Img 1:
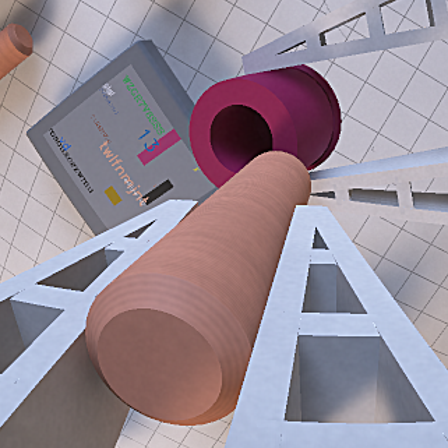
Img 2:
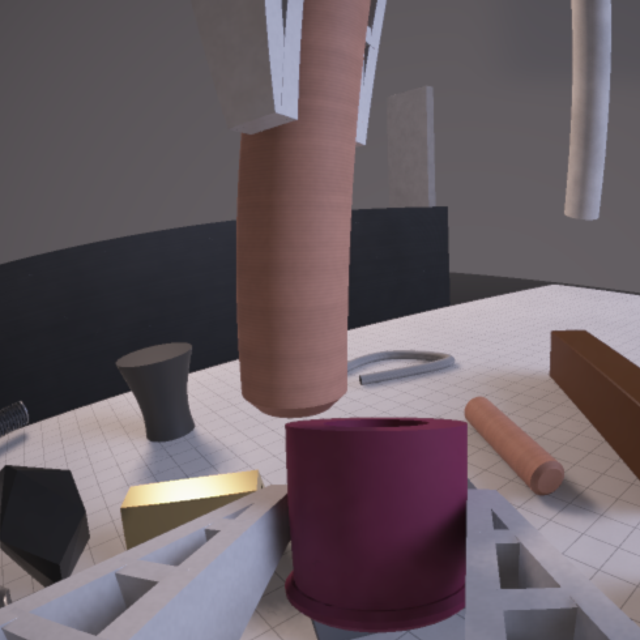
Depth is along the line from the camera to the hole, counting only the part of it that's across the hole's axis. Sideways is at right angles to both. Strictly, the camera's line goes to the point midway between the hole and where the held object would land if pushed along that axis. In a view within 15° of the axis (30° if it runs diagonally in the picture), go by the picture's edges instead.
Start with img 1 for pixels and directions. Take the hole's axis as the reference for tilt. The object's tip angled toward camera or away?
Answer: away
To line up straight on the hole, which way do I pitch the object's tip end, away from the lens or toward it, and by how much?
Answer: Toward the lens, 18°
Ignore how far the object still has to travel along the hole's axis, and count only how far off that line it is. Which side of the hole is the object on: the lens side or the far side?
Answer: the lens side
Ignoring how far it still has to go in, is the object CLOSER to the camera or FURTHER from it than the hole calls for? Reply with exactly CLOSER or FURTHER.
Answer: CLOSER
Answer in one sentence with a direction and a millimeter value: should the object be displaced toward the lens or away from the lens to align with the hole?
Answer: It should be displaced 4 mm away from the lens.
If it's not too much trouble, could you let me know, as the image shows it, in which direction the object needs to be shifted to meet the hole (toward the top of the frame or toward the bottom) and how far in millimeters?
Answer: Toward the top of the frame, 12 mm
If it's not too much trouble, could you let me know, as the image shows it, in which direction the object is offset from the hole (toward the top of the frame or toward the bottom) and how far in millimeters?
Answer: Toward the bottom of the frame, 12 mm
